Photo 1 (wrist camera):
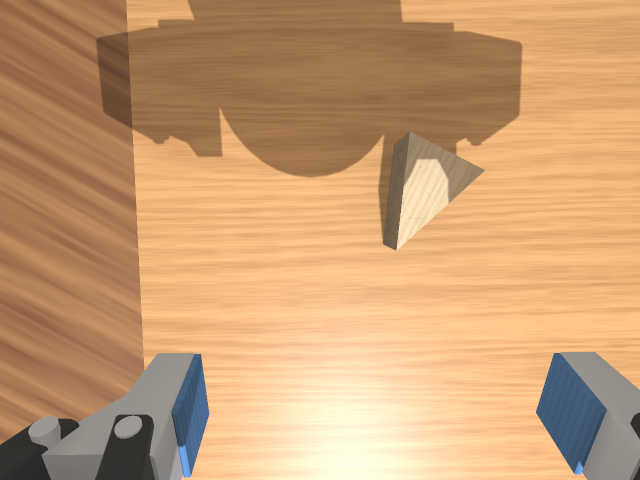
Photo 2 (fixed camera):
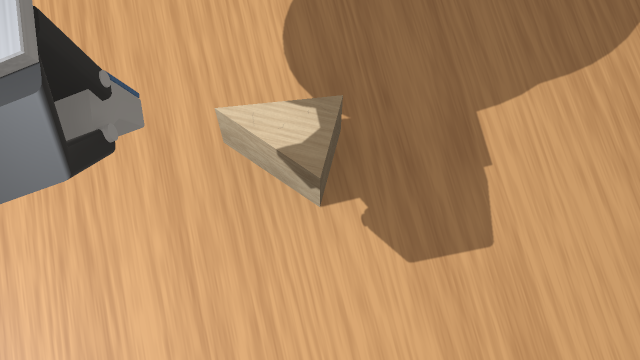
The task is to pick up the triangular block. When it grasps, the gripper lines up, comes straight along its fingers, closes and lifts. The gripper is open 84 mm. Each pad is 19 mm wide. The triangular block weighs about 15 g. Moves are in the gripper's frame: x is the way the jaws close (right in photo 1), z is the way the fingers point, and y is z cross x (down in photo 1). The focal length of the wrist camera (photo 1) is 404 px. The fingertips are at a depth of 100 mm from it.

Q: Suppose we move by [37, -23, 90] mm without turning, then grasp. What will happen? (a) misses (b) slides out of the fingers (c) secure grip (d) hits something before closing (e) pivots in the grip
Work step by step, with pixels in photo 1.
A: Open fingertips: [339, 186] and [533, 187]
Their height above the table: 20 mm
Way in: clear.
The fingers overlap it by 17 mm from their tips.
Width at the pads: 32 mm
Once gripped, the pads press on it head-on.
Weight: about 15 g
Center of mass: [419, 186]
The pads can hold that.
Answer: c

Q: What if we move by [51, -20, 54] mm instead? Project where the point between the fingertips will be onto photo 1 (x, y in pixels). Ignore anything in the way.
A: [503, 227]
